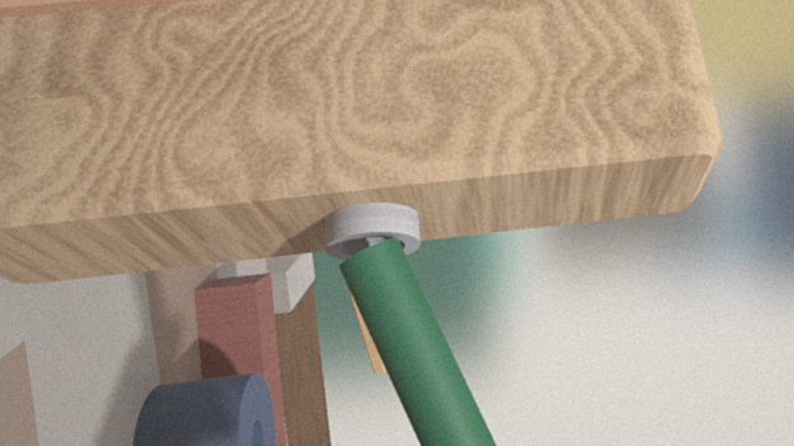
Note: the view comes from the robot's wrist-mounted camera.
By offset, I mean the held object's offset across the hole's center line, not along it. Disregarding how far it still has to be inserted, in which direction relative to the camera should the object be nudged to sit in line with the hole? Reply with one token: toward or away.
away

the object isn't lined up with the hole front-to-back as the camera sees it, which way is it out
forward, toward the camera

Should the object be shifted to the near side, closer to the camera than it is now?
No

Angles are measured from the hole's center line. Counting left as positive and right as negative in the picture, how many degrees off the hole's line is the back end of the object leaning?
-23°

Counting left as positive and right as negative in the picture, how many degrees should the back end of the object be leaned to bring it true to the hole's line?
23°

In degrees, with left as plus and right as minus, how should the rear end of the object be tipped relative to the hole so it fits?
+23°

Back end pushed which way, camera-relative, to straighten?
Toward the camera.
